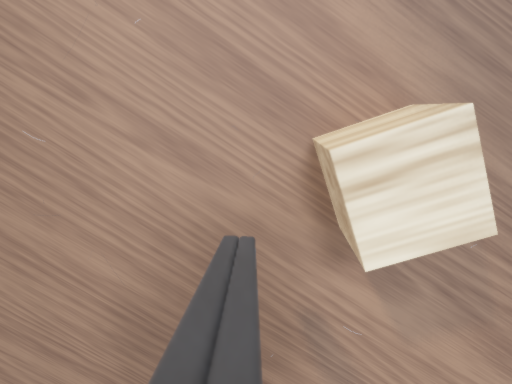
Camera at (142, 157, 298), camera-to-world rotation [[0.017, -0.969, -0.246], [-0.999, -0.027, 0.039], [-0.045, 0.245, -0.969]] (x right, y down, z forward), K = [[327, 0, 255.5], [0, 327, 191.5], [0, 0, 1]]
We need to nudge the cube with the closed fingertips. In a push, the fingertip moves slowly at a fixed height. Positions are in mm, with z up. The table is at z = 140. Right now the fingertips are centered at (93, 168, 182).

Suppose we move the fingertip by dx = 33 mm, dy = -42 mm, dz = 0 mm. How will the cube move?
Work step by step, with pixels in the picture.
The push goes from (239, 241) to (356, 158).
In the picture, it goes mostly right.
The center of mass is at (390, 179). Projected to the push's height, it's at (408, 189).
The push's line passes above the center of mass.
Pushing right, above the center of mass, turns it clockwise.
Answer: It slides, and turns clockwise by about 20° (seen from above).
